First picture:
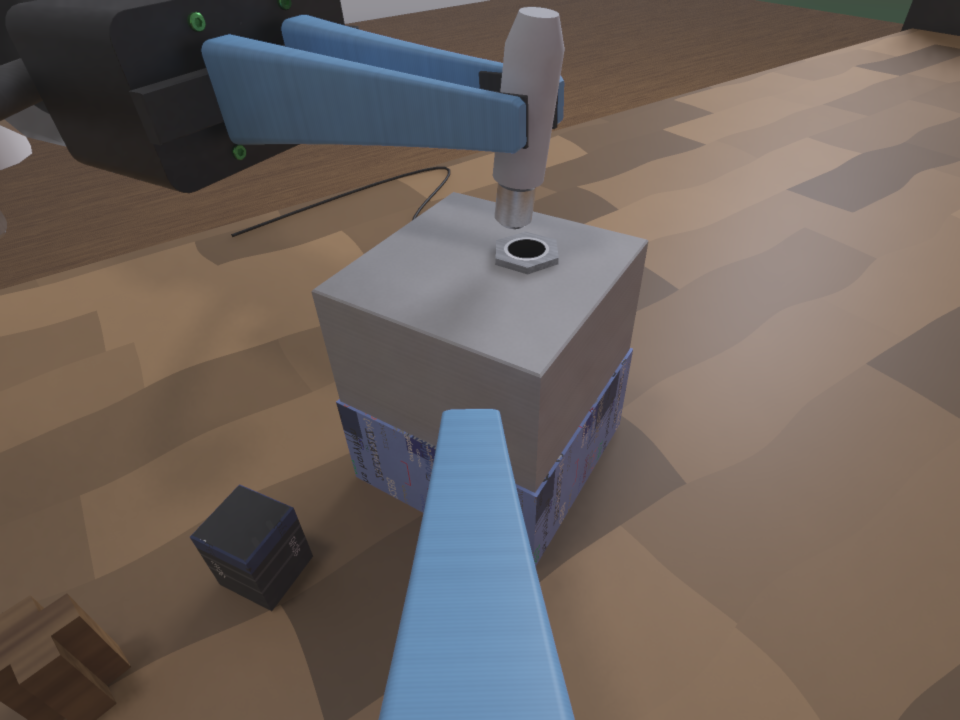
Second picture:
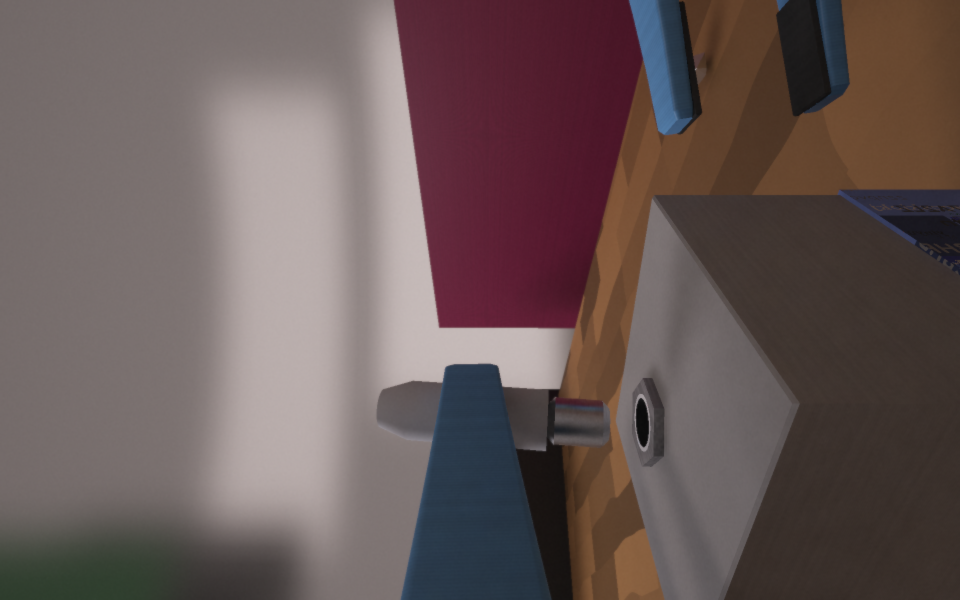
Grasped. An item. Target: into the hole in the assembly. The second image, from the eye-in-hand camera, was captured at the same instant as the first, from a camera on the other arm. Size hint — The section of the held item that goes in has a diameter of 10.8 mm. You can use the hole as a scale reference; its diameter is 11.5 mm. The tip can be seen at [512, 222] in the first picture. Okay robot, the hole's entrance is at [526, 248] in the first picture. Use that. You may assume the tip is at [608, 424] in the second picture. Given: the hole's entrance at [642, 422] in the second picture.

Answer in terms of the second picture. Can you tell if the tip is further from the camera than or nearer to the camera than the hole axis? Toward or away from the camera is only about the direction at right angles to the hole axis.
Nearer
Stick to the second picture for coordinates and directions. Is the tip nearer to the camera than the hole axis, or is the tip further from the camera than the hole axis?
Nearer
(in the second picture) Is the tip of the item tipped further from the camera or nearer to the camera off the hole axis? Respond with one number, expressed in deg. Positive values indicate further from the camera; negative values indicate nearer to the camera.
-5
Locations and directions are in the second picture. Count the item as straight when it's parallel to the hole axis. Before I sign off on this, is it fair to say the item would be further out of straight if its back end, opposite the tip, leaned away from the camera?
Yes
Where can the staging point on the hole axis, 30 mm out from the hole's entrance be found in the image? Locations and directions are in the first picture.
[528, 149]
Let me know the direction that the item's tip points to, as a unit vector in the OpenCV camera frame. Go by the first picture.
[-0.07, 0.72, 0.68]
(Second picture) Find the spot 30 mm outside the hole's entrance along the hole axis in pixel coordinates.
[516, 421]
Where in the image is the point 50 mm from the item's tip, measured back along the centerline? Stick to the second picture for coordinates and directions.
[397, 409]
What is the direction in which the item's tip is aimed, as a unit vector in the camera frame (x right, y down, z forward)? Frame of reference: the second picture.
[0.99, 0.05, -0.12]
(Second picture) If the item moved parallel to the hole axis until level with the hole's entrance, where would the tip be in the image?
[647, 424]
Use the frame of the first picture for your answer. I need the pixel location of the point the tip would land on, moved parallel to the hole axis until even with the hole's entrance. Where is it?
[512, 249]
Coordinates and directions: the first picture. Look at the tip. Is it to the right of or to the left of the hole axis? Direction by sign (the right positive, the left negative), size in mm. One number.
-4.3
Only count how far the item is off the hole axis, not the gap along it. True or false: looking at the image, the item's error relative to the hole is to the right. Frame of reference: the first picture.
False
